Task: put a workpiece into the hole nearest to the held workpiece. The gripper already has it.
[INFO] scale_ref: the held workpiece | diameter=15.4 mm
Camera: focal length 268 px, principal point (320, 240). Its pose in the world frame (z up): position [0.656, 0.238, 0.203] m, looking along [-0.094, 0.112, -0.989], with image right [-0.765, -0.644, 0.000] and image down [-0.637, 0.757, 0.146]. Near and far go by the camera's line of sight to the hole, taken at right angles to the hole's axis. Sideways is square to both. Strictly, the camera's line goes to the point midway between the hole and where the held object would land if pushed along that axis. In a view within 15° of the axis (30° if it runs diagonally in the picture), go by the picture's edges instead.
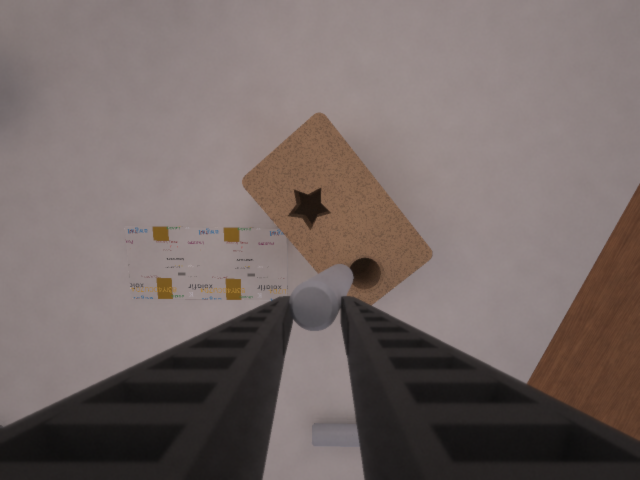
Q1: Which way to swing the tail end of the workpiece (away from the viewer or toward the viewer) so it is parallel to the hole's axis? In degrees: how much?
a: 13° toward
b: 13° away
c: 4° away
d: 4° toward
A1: b
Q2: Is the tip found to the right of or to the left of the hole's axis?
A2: Left
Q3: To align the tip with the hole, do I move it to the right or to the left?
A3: Right
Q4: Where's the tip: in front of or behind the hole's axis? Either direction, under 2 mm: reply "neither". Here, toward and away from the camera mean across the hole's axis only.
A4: In front
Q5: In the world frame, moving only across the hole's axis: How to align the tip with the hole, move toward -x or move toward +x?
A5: -x
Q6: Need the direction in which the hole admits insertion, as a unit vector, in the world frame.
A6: [0.00, 0.00, -1.00]
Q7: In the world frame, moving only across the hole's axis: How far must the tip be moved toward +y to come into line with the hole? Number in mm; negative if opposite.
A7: -9.8
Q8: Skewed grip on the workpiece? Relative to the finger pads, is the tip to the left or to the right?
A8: Right
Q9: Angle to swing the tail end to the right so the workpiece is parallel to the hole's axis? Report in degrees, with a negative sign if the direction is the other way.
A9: 6
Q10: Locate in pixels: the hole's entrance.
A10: (365, 274)
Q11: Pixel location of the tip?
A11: (340, 277)
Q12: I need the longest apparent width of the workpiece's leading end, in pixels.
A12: 21
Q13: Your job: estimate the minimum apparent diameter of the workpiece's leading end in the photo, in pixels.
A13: 20
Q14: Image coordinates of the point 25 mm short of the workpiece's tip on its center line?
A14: (334, 283)
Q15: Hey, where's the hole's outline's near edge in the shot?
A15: (358, 259)
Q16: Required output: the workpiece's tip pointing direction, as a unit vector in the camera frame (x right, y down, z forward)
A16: [0.18, 0.02, 0.98]
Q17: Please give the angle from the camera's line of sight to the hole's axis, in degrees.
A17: 18
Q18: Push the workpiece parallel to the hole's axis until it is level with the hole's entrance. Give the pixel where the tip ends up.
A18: (339, 274)
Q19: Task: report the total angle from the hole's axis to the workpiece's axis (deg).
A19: 14
